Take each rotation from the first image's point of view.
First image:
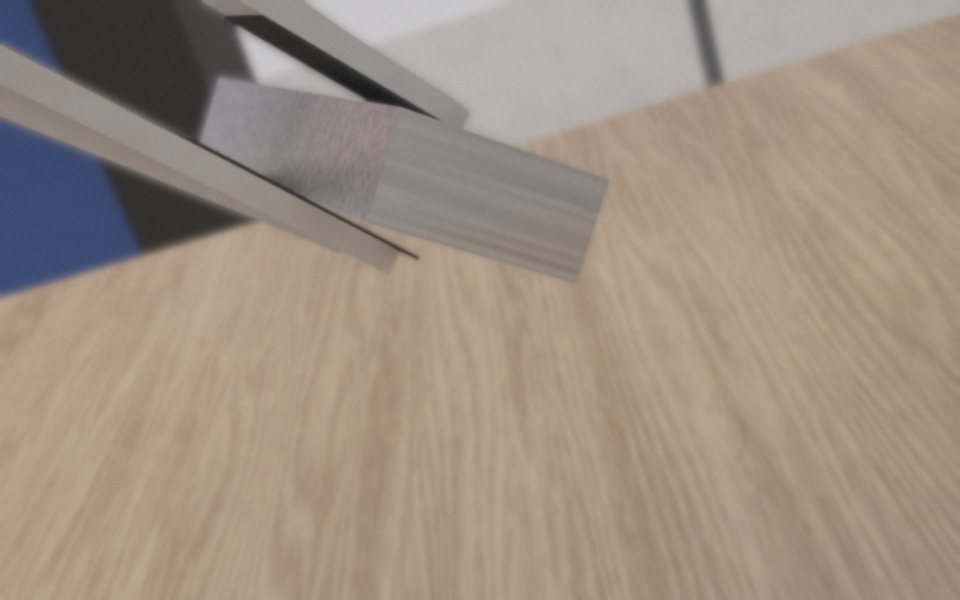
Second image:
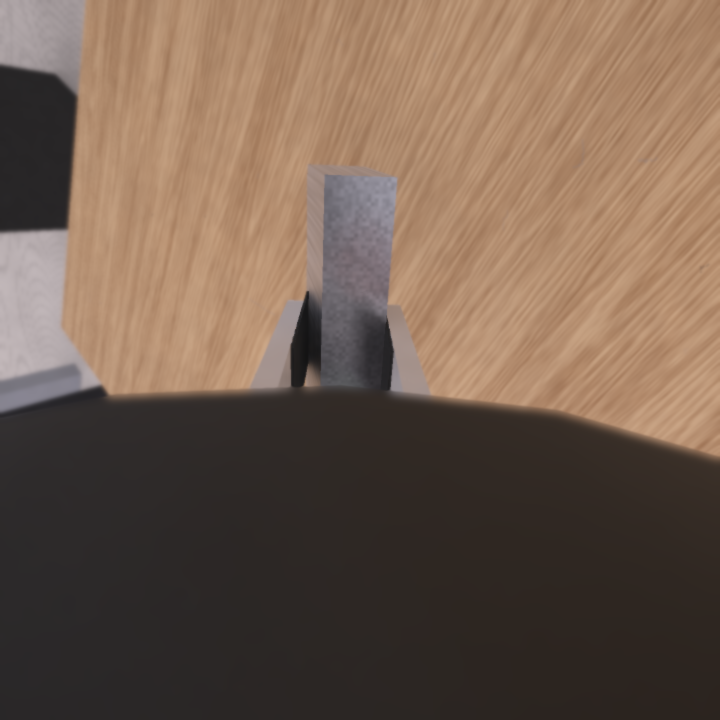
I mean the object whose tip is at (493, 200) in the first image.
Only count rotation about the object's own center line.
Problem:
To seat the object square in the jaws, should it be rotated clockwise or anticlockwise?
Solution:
clockwise
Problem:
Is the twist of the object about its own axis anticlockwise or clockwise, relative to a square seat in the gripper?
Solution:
anticlockwise
